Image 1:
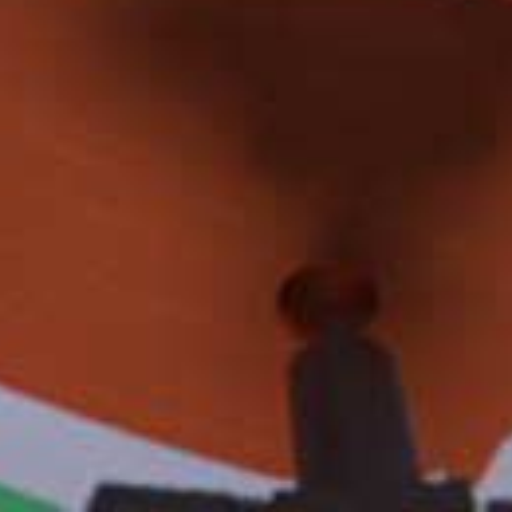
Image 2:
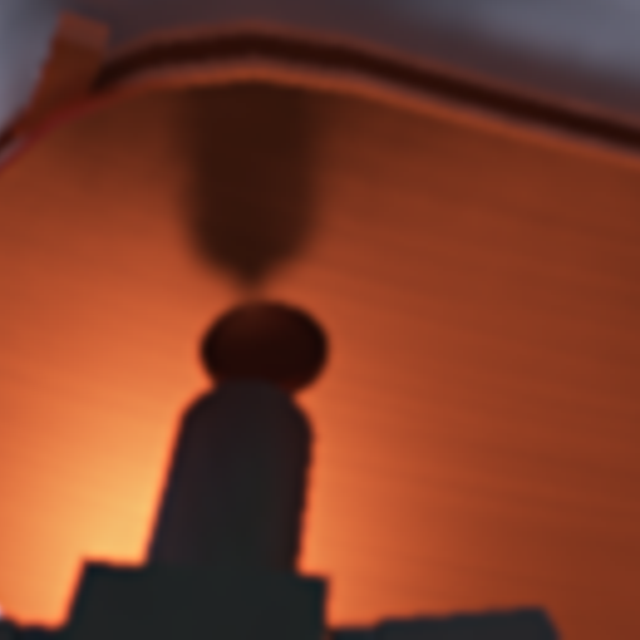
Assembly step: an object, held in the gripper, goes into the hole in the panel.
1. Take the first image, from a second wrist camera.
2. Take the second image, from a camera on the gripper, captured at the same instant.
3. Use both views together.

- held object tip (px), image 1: [341, 374]
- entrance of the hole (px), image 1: [328, 306]
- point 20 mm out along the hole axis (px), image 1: [318, 463]
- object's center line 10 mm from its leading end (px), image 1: [355, 462]
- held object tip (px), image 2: [245, 433]
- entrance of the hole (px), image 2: [264, 352]
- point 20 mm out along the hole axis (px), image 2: [272, 564]
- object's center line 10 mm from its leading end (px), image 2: [225, 541]
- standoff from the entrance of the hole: 9.0 mm
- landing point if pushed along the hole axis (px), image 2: [244, 347]
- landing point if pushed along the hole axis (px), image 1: [344, 310]
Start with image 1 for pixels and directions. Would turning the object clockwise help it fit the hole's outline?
Yes.
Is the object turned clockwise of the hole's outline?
No.
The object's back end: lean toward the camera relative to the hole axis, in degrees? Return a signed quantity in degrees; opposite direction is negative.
-1
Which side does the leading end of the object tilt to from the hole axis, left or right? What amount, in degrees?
left, 6°
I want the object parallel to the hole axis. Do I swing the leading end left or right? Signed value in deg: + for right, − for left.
6
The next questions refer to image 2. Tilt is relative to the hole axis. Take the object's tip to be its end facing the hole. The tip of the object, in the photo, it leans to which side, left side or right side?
right
